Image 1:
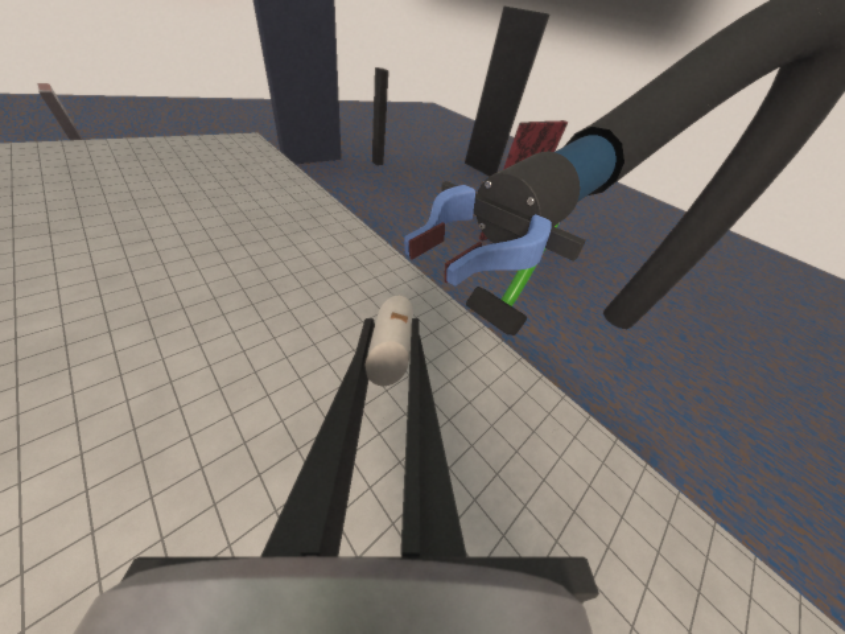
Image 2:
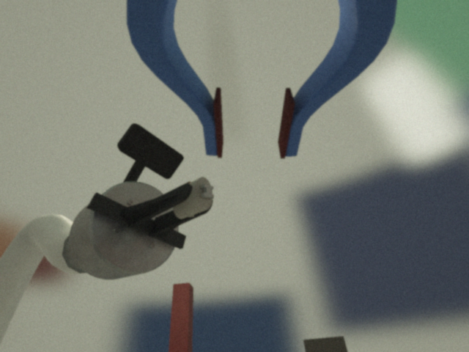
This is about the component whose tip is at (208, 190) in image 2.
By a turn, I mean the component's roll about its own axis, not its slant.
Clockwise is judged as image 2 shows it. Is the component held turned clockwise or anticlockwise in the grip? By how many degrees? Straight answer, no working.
19° anticlockwise

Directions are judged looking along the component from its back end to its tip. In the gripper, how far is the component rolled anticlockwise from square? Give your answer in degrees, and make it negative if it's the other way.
-19

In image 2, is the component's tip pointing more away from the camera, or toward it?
toward

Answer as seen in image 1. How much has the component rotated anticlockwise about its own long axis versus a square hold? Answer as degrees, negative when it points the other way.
-19

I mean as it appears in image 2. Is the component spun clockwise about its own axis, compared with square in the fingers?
no

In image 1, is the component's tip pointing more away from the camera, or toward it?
away
